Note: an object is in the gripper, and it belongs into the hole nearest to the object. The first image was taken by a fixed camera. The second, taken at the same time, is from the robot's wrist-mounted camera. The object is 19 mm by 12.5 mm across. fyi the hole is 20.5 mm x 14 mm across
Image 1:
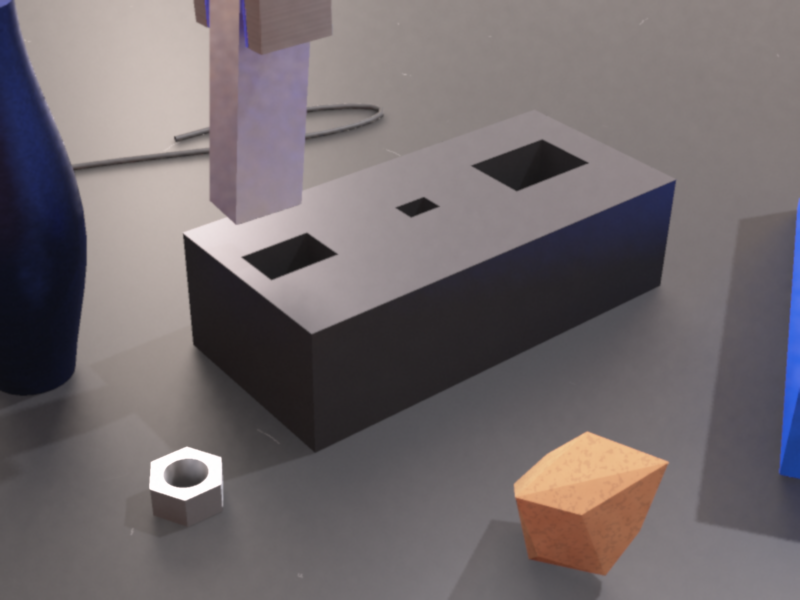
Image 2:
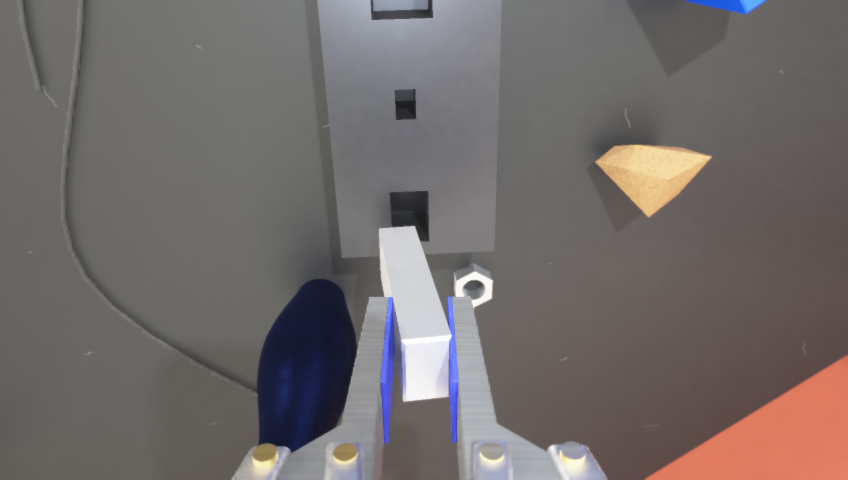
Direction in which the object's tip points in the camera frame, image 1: [-0.09, 0.79, 0.60]
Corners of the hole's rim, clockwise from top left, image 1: x=240, y=257, x=307, y=232, x=338, y=254, x=271, y=280

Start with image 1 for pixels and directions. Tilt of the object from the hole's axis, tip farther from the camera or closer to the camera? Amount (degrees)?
4.3° farther

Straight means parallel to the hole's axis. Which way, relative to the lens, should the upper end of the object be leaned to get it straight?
Away from the lens
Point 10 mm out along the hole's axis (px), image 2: x=410, y=228
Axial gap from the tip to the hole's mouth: 14.6 mm
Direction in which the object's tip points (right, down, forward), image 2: [-0.14, -0.42, 0.90]
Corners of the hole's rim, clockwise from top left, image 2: x=389, y=192, x=428, y=190, x=429, y=241, x=392, y=242
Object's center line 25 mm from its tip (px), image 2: x=406, y=285
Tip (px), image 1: x=255, y=204
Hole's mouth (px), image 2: x=409, y=217
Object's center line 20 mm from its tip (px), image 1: x=257, y=134
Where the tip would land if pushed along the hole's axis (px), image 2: x=397, y=233

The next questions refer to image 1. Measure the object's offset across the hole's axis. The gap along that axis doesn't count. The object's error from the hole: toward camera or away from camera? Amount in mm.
Away from camera, 0.9 mm.
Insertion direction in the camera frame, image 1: [-0.01, 0.84, 0.55]
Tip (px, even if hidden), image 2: x=397, y=250
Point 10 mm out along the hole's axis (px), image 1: x=288, y=221

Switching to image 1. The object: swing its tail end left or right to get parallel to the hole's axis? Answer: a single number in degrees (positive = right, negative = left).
-3.9

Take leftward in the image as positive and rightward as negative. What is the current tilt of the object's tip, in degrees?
3.9°
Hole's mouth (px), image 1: x=289, y=255
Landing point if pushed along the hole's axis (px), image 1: x=258, y=255

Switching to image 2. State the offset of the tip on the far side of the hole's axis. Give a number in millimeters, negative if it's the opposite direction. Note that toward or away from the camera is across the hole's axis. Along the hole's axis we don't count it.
6.2

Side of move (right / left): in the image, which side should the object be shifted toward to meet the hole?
Right

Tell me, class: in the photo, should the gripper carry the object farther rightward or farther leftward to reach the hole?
It should carry it farther rightward.
